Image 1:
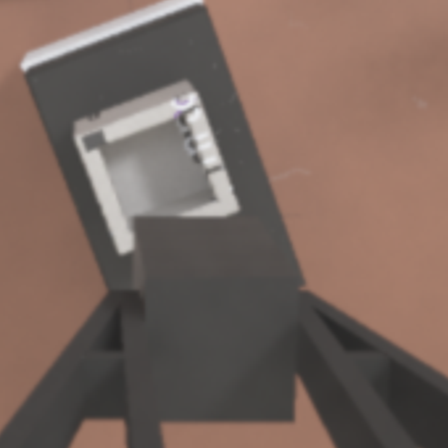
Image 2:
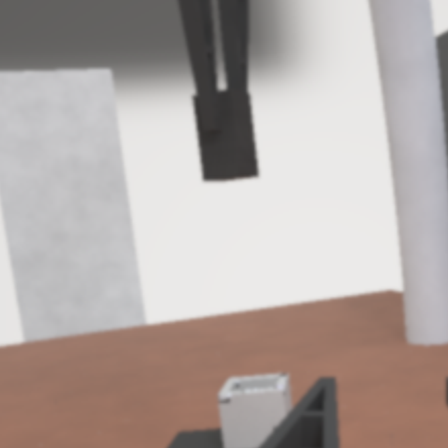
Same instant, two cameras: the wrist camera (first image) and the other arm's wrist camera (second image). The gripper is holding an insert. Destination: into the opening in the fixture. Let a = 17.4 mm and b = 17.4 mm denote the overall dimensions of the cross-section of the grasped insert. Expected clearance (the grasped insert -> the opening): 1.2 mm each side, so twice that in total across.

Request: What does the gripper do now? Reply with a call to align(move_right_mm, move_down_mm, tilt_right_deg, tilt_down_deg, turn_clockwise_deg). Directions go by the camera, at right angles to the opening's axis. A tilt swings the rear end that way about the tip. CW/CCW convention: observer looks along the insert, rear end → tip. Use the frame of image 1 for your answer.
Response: align(0.2, 0.5, 0, 0, -21)
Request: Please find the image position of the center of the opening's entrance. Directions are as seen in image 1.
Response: (157, 174)
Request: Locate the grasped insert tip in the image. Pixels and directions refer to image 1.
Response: (194, 275)
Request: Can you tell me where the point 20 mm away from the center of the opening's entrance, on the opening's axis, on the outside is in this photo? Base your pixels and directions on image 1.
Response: (163, 192)
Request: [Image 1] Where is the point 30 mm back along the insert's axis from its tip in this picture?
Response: (217, 340)
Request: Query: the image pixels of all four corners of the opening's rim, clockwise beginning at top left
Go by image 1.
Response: (96, 147), (185, 114), (217, 201), (129, 233)
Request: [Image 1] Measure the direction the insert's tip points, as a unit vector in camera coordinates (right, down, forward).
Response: [0.00, -0.18, 0.98]
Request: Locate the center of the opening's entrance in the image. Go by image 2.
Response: (254, 383)
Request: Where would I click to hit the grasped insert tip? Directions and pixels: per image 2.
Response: (231, 179)
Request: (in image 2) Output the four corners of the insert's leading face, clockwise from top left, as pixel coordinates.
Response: (202, 182), (239, 177), (260, 177), (224, 182)
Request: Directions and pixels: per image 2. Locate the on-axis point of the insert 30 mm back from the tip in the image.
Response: (222, 104)
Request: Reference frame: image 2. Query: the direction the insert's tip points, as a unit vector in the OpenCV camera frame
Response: [0.10, 0.98, 0.16]
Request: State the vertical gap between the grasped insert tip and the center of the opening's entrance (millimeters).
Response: 86.6 mm
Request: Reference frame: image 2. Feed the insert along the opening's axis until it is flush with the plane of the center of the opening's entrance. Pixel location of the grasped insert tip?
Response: (255, 383)
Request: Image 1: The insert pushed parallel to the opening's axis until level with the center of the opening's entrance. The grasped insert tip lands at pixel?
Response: (156, 172)
